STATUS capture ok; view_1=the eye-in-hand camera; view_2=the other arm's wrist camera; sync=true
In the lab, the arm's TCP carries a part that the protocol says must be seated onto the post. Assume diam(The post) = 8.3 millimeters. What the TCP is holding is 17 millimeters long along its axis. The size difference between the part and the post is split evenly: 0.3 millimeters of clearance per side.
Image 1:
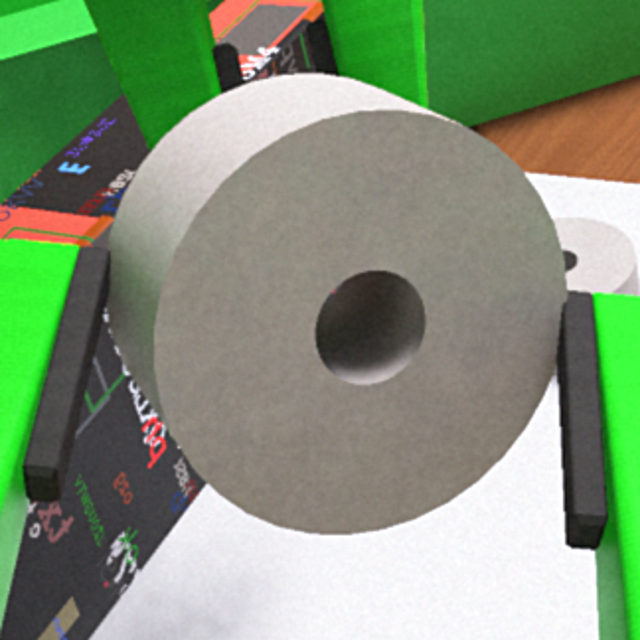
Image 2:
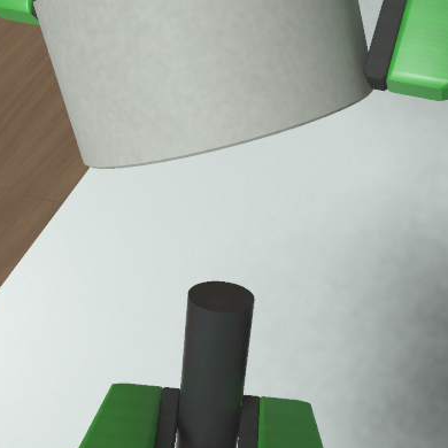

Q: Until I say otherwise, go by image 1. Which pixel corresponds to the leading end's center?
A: (297, 266)

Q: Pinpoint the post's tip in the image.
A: (299, 226)

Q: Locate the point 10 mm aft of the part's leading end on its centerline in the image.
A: (338, 300)

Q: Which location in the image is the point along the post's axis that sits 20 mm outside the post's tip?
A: (288, 275)

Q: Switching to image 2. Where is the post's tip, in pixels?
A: (221, 296)

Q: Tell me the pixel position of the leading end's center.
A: (228, 123)

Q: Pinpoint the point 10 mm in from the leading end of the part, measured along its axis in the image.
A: (204, 31)

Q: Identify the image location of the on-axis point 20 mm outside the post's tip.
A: (236, 139)

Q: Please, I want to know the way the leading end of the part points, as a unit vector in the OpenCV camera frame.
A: [0.25, 0.90, 0.35]

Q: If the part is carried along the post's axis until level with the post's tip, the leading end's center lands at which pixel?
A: (211, 299)

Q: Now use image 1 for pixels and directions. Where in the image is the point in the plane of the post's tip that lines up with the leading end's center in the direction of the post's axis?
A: (307, 214)

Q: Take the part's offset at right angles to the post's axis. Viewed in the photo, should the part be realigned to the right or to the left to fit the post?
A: Left

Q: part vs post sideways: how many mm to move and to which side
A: 0.9 mm, left

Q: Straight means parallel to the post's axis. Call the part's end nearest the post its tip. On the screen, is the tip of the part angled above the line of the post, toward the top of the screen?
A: Yes

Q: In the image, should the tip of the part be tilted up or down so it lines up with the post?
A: down

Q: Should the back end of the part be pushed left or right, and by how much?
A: Left, 21°

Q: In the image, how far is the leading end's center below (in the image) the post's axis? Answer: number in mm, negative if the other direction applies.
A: -1.3

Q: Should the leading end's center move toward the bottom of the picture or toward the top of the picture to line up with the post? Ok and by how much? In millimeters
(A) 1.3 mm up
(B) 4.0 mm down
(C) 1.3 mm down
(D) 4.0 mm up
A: C

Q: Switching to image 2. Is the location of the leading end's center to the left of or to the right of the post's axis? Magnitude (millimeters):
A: 1.2 mm left

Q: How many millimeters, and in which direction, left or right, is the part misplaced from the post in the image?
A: 1.2 mm, left
